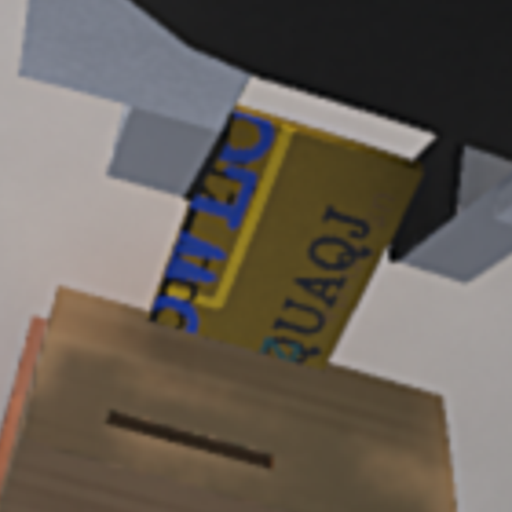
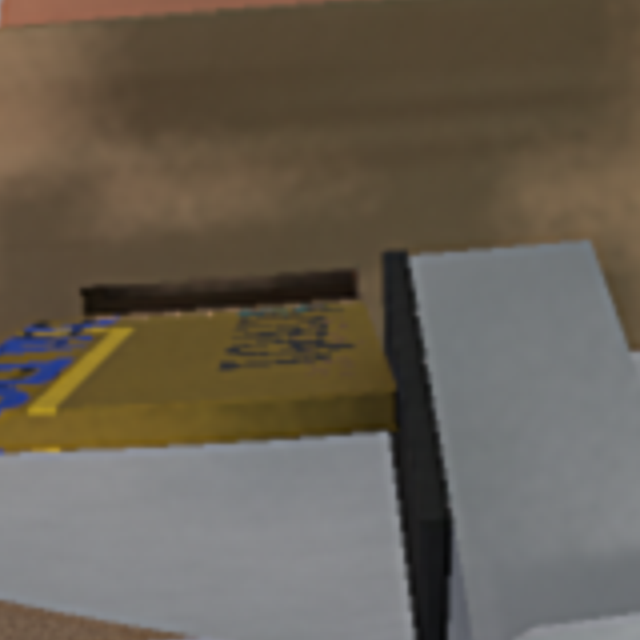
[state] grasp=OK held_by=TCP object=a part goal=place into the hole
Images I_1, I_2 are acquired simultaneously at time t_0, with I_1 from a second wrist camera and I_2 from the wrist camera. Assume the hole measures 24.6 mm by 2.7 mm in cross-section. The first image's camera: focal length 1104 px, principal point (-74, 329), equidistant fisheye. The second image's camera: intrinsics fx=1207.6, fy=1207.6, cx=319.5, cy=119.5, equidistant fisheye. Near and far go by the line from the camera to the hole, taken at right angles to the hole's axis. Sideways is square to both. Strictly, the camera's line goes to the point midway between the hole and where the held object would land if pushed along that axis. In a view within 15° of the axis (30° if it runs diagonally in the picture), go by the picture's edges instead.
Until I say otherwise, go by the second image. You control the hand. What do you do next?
It's lined up and straight, so push it straight in.
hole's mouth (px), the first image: (191, 439)
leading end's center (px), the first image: (237, 341)
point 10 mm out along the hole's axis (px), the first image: (214, 390)
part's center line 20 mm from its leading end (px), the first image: (290, 218)
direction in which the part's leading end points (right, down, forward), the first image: [-0.14, 0.72, 0.68]
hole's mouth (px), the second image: (218, 294)
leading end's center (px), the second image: (199, 327)
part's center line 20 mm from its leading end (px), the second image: (167, 379)
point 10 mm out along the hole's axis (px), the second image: (209, 310)
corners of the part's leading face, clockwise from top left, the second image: (35, 322), (364, 301), (366, 330), (38, 351)
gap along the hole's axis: 19 mm
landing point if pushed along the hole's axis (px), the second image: (218, 294)
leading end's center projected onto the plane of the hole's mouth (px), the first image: (191, 439)
